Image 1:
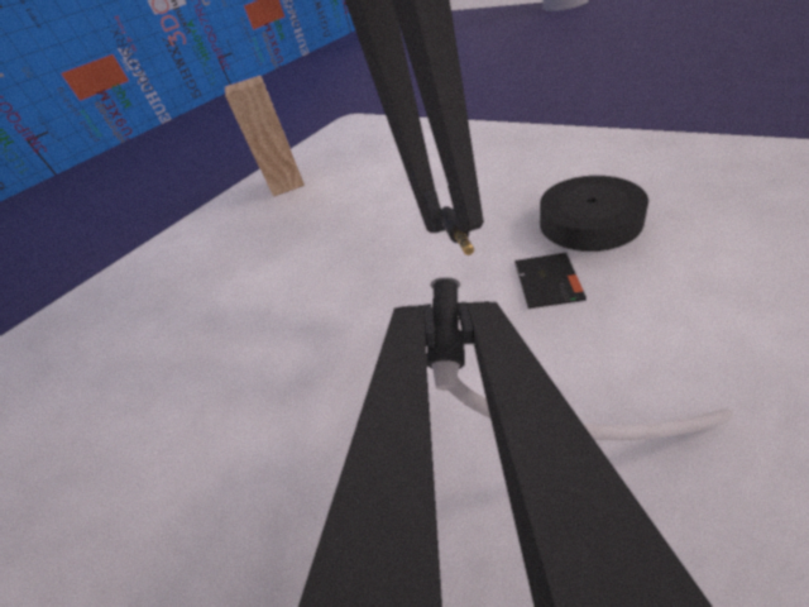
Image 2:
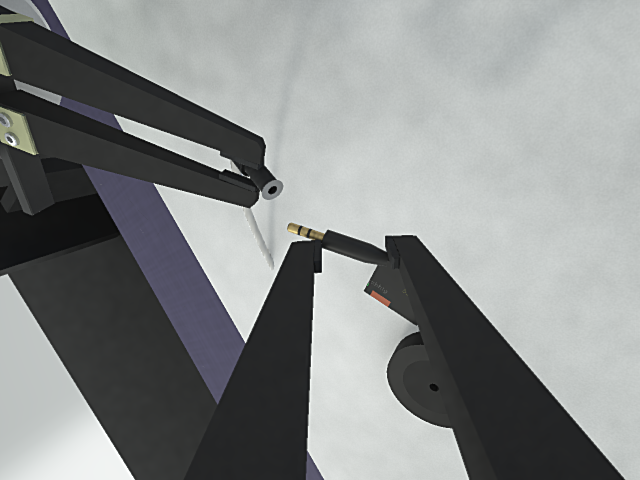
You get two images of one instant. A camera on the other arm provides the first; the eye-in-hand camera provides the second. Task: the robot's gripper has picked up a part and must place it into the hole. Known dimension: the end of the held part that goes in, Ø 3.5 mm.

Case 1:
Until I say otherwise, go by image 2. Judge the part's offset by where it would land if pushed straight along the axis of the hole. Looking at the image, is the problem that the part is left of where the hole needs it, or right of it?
It's left of it.
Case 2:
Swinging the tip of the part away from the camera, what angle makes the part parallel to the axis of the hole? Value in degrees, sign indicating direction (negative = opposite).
+13
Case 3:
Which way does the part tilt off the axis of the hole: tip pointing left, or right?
left
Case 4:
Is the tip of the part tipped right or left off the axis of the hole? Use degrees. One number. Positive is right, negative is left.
-31
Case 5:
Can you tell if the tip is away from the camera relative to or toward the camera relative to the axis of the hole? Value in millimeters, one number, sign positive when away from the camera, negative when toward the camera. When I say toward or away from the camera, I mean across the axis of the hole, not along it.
+6.3
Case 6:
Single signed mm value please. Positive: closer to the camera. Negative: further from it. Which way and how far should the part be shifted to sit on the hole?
6.3
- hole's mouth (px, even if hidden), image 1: (445, 285)
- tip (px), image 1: (469, 251)
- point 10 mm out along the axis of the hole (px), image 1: (445, 255)
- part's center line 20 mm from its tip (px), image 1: (455, 227)
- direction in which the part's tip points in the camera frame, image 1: [0.11, 0.51, -0.85]
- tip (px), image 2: (288, 226)
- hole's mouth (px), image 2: (272, 190)
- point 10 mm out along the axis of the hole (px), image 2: (287, 207)
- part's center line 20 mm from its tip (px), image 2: (341, 244)
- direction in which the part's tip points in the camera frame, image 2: [-0.93, -0.32, 0.20]
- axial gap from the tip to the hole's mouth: 12.2 mm
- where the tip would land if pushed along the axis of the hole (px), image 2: (271, 205)
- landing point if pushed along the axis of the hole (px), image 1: (470, 286)
